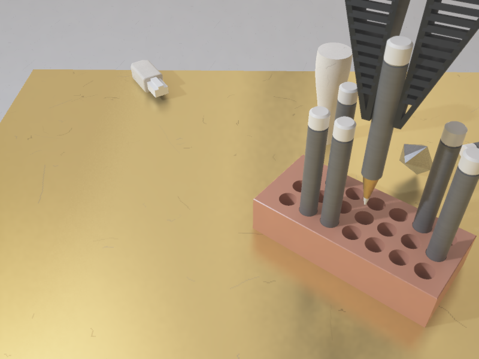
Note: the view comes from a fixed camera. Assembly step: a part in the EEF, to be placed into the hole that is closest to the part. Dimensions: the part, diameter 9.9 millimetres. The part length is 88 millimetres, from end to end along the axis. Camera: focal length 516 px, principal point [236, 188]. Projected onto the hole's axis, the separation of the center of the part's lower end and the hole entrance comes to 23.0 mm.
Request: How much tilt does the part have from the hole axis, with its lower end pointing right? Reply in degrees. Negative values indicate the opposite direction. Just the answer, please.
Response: 0.2

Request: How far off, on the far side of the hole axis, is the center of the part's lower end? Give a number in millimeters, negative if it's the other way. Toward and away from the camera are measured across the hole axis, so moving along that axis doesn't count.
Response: -0.5

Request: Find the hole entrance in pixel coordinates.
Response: [351, 232]

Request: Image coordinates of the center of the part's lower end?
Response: [365, 204]

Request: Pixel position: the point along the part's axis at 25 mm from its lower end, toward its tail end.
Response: [373, 166]

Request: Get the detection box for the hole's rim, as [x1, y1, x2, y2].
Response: [341, 225, 361, 239]

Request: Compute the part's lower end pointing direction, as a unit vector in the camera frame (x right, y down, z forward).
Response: [0.02, 0.73, 0.69]

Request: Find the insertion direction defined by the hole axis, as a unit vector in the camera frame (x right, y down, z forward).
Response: [0.01, 0.73, 0.68]

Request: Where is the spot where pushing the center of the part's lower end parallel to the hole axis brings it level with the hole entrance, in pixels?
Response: [358, 234]

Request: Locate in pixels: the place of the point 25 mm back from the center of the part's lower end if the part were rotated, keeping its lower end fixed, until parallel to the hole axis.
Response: [373, 166]
